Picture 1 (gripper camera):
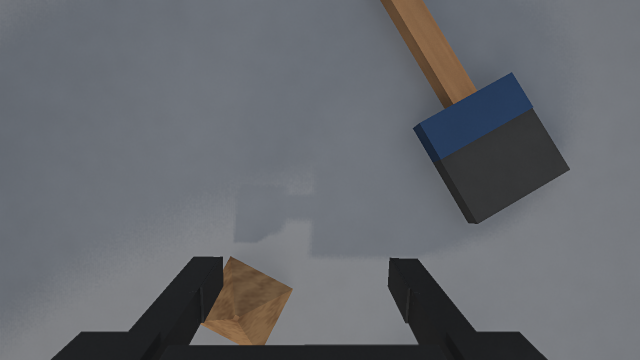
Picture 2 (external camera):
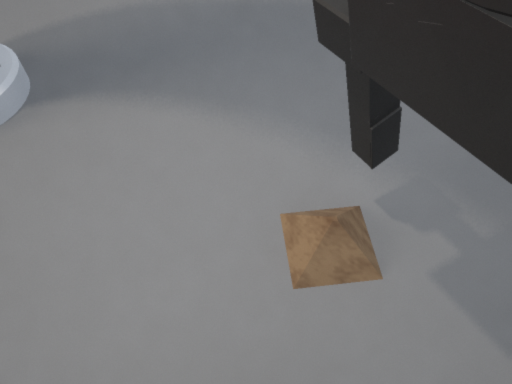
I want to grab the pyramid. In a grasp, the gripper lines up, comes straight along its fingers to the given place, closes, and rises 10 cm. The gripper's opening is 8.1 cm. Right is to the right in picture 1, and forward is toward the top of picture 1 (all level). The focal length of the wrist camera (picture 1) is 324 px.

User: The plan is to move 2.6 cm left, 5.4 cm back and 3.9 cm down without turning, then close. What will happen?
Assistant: It slips out as the fingers close.
